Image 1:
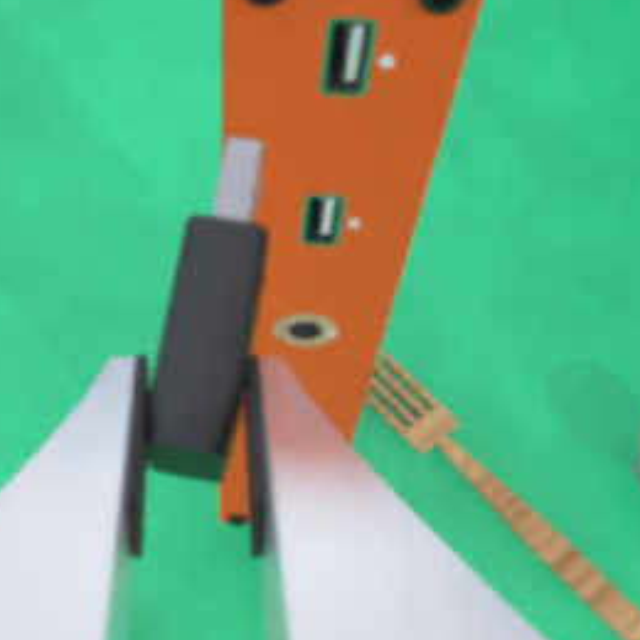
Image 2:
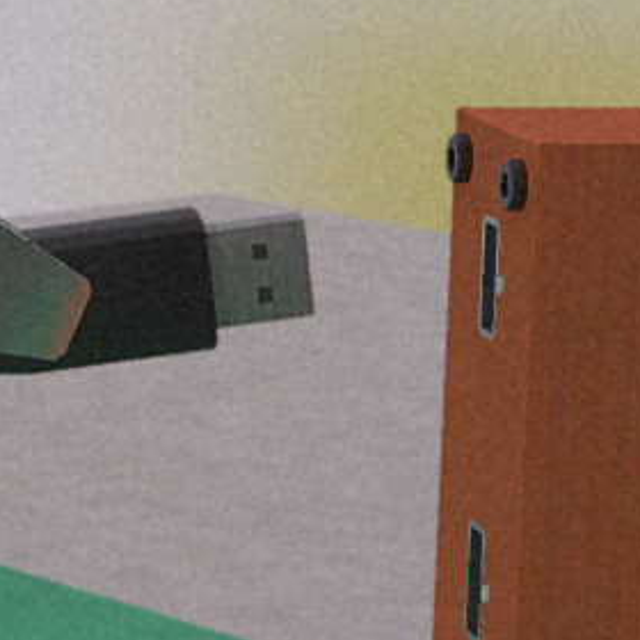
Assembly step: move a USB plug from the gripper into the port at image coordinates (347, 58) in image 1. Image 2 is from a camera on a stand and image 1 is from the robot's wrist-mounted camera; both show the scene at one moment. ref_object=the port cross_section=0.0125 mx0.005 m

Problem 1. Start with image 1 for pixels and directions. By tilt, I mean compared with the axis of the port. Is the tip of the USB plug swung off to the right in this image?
Yes.

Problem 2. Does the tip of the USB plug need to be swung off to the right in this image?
No.

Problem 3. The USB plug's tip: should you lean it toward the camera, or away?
away

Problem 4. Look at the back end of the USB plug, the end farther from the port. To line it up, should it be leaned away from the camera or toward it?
Toward it

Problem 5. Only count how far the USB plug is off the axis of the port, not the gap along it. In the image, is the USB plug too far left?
Yes

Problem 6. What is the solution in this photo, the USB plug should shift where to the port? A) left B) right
B
